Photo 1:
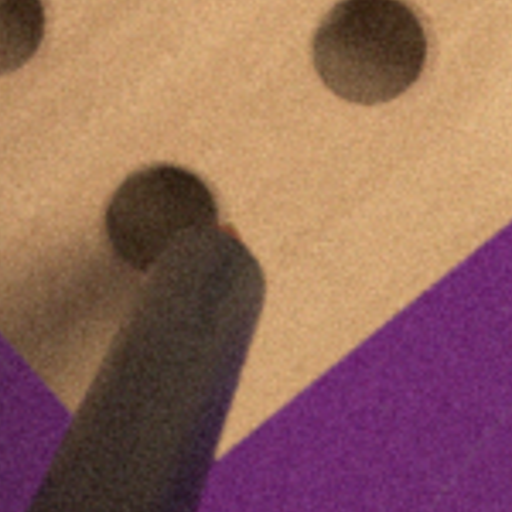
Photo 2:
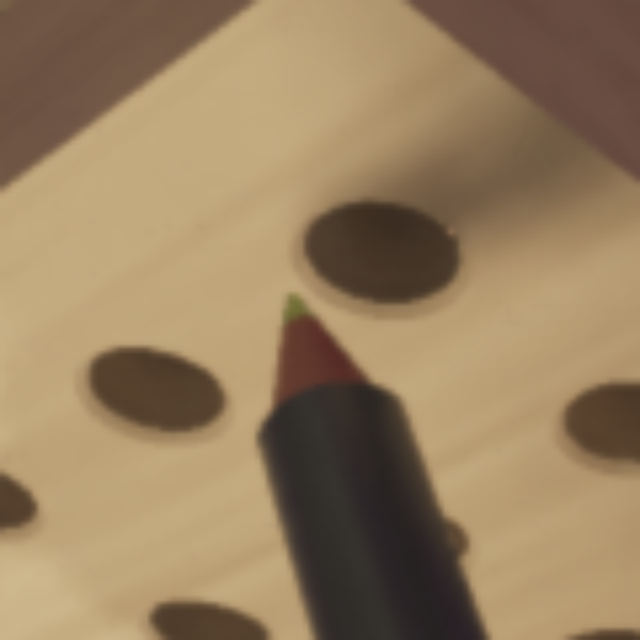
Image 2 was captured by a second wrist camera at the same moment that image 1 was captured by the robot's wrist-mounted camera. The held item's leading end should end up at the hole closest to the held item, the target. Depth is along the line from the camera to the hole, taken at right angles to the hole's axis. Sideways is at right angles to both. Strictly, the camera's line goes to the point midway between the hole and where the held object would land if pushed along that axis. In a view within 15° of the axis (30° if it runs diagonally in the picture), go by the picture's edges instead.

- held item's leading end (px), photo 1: (231, 227)
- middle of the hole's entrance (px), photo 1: (163, 224)
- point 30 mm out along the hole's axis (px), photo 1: (226, 406)
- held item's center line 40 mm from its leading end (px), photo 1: (127, 477)
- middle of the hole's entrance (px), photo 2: (380, 262)
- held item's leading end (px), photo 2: (292, 298)
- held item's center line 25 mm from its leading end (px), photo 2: (391, 612)
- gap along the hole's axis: 0.3 cm
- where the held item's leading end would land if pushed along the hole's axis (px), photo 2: (297, 268)
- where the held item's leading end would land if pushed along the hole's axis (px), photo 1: (225, 215)

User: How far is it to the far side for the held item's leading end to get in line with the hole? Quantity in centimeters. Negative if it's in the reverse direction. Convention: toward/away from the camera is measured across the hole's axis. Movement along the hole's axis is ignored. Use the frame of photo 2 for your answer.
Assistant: -0.2

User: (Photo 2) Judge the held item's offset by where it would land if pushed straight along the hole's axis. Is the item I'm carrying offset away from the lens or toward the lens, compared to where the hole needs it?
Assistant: It's offset away from the lens.

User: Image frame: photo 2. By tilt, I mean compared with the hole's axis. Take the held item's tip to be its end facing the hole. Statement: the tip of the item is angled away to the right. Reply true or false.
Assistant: false

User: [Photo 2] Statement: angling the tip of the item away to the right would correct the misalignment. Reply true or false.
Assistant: true

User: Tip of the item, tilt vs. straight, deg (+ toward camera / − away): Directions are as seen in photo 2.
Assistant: -4.6°

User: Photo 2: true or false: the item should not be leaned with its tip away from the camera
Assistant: true
